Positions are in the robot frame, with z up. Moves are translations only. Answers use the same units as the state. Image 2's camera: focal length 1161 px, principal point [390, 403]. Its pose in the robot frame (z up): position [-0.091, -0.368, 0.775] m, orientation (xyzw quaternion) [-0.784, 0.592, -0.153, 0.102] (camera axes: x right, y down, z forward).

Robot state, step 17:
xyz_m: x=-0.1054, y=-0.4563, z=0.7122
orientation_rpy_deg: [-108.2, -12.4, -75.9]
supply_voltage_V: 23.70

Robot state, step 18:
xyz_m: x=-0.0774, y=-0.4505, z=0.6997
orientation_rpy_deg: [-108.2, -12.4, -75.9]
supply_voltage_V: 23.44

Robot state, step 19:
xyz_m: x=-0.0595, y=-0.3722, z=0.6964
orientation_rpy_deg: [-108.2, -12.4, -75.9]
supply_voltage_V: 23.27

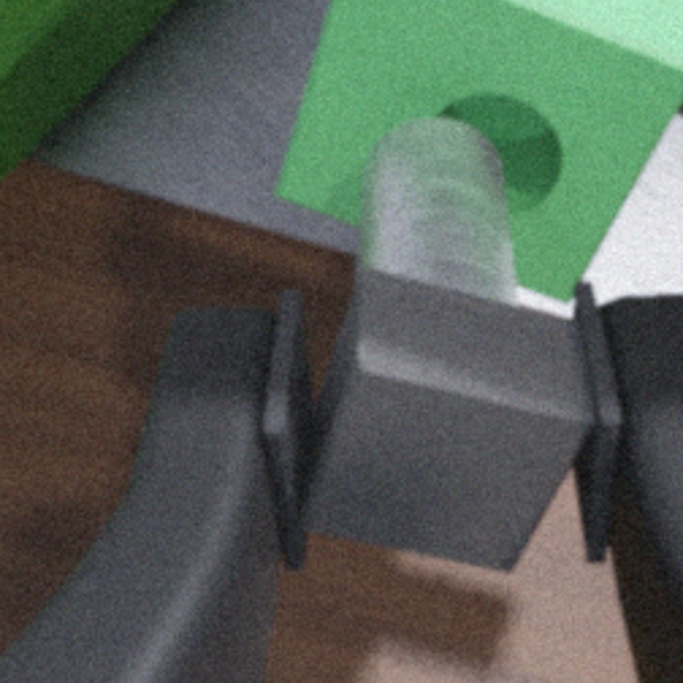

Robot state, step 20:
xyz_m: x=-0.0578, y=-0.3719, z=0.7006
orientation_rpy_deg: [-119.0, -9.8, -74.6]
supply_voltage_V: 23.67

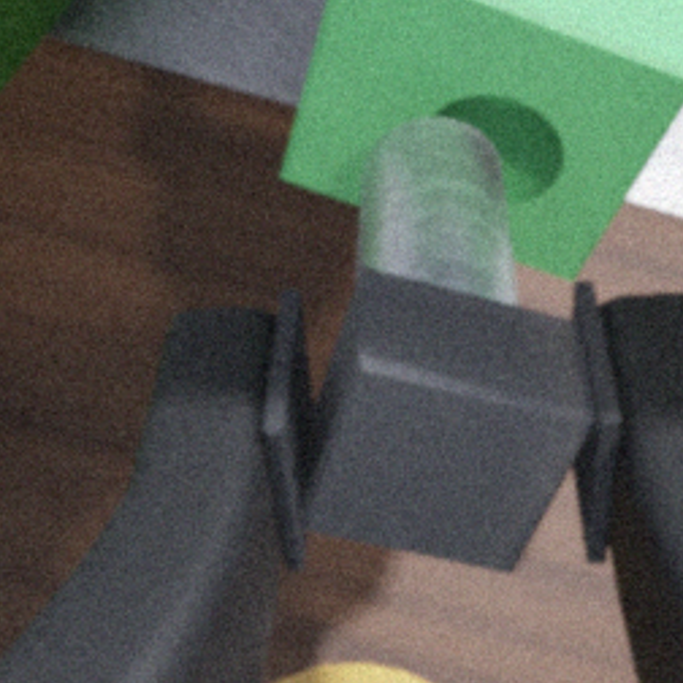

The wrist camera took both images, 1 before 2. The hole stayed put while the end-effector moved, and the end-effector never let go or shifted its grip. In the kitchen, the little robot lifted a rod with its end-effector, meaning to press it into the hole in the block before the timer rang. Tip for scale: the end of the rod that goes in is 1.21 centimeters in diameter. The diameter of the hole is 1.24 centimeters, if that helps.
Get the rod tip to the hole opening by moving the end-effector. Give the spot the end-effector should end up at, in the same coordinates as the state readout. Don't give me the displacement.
x=-0.0539, y=-0.3764, z=0.7009
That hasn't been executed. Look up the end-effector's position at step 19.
x=-0.0595, y=-0.3722, z=0.6964
